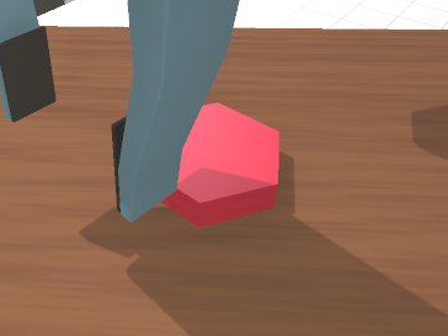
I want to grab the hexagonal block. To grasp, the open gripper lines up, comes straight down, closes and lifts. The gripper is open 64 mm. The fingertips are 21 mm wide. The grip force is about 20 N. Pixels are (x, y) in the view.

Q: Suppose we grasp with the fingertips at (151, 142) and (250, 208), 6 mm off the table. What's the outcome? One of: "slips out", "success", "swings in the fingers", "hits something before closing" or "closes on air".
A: hits something before closing
